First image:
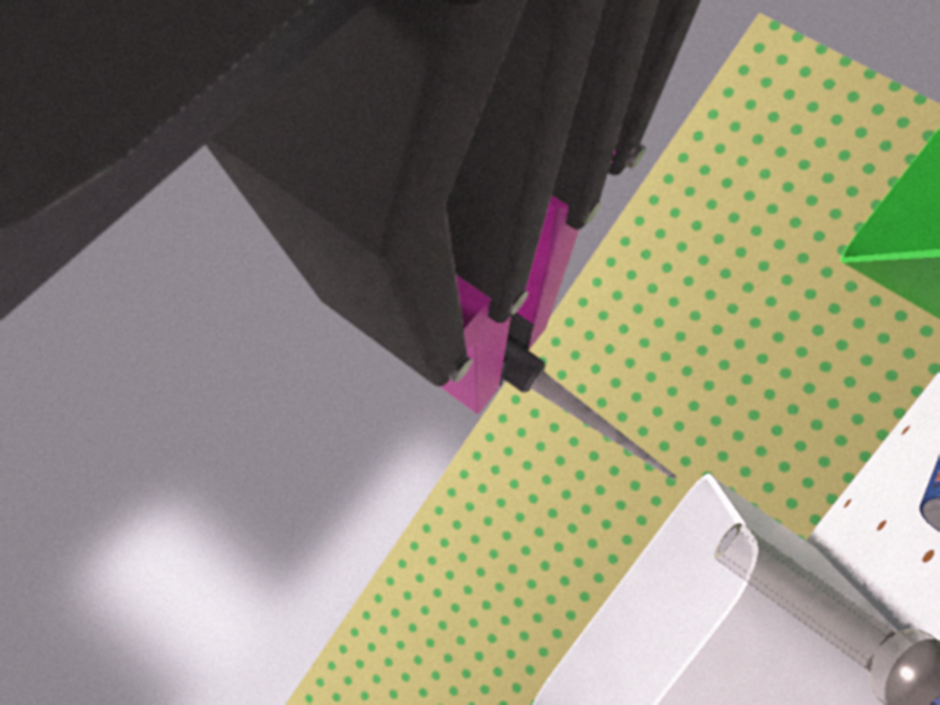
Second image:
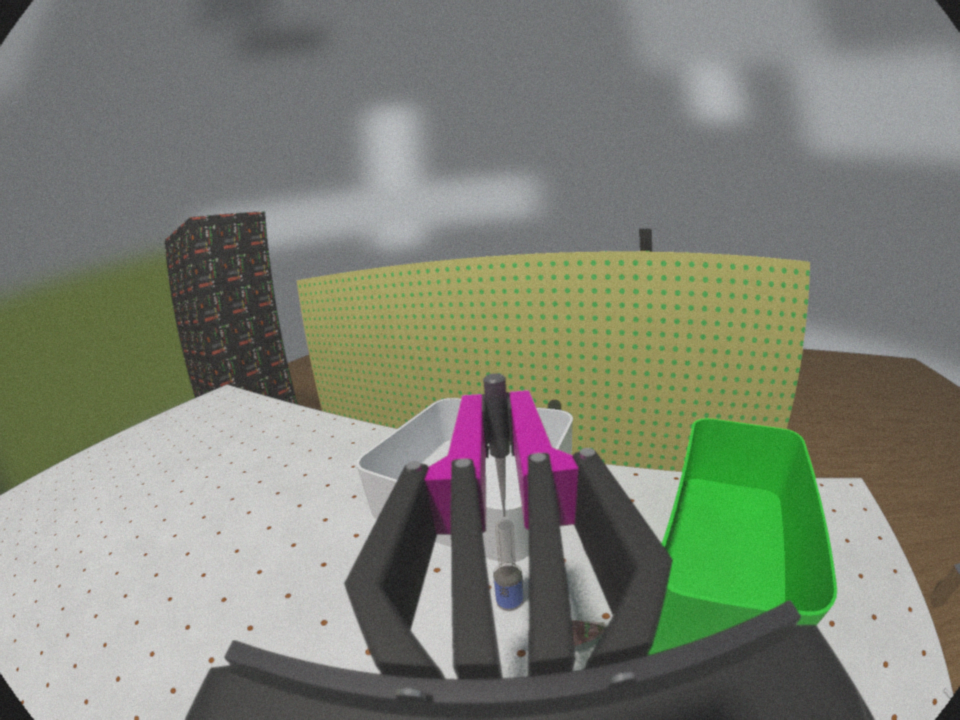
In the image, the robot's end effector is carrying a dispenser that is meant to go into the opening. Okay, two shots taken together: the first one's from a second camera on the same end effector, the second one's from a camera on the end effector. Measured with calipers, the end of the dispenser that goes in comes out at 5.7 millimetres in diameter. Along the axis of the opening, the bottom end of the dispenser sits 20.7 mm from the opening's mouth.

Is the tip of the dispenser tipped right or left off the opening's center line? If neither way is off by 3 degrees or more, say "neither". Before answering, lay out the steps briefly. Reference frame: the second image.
Tip at (504, 516)
50 mm back along its center line: (498, 436)
If it were straight, that would be at (498, 436)
The difference has a component of 0.1 px right
At about 2.16 px/mm, that's 0.1 / 2.16 = 0.0 mm
Its rear end leans asin(0.0 / 50) = 0° that way
=> neither
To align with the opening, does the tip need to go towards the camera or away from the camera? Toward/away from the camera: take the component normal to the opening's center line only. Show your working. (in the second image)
The second image: tip at (504, 516), opening at (504, 525)
The first image: tip at (675, 477), opening at (727, 540)
Let g be the gap along the axis, d the offset away from the second image's camera, and s the offset to the right in the second image
s ≈ 0.5 mm
In the second image it looks 5.1 mm out along the axis: 0.72 g + 0.69 d = 5.1
In the first image it looks 16.8 mm out along the axis: 0.97 g + 0.23 d + 0.08 s = 16.8
Solving: g = 20.6 mm, d = -14.1 mm
=> away
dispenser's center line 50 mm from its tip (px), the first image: (506, 357)
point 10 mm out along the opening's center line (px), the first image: (692, 515)
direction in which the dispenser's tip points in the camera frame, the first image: [0.79, 0.57, -0.21]
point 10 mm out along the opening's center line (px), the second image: (503, 513)
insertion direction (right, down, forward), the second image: [0.08, 0.95, 0.29]
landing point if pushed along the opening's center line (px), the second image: (506, 542)
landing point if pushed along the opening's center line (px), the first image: (752, 532)
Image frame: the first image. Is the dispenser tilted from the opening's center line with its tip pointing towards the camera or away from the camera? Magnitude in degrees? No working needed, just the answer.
0 degrees
